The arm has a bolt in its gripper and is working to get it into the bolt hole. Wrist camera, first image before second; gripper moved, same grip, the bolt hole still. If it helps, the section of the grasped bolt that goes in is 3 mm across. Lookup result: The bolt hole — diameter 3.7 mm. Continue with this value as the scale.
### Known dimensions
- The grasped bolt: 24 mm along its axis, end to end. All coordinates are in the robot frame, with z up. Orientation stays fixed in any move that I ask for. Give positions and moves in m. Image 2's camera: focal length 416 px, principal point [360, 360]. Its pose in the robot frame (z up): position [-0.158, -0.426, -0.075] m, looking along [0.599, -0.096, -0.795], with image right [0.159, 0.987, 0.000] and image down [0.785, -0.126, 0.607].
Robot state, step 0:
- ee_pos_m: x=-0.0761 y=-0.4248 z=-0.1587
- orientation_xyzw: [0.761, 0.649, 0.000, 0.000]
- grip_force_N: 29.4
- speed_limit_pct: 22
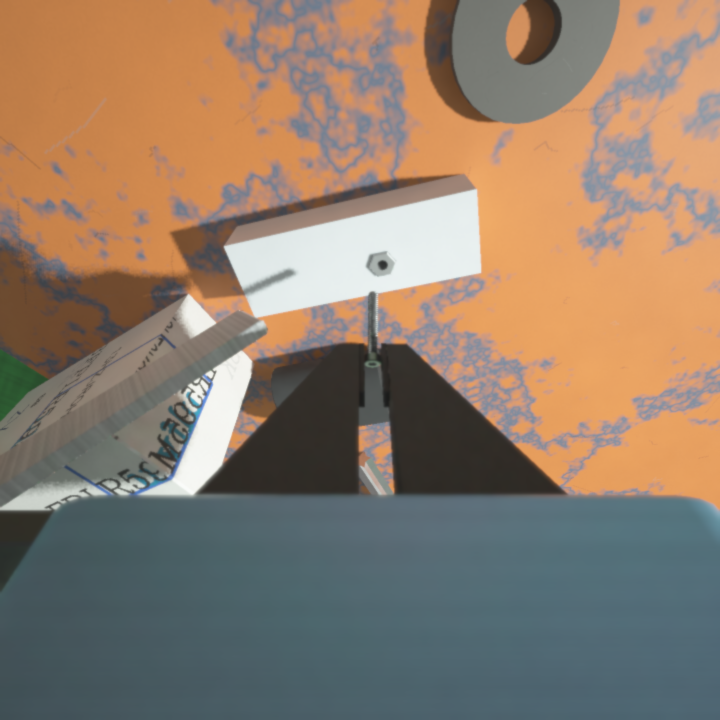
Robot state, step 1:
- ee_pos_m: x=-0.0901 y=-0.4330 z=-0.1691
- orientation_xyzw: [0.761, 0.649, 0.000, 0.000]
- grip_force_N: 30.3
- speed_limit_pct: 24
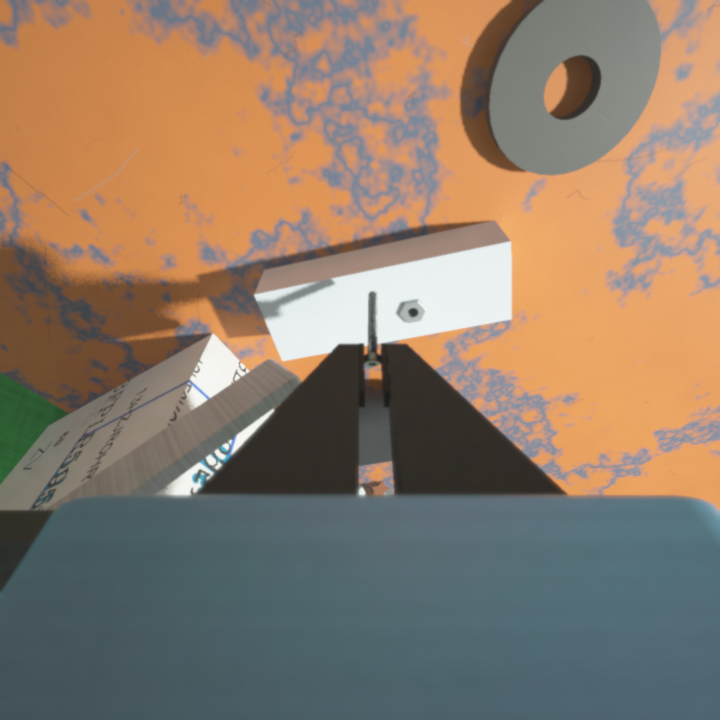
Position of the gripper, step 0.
x=-0.0761 y=-0.4248 z=-0.1587
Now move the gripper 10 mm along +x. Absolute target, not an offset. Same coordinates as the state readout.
x=-0.0801 y=-0.4330 z=-0.1691
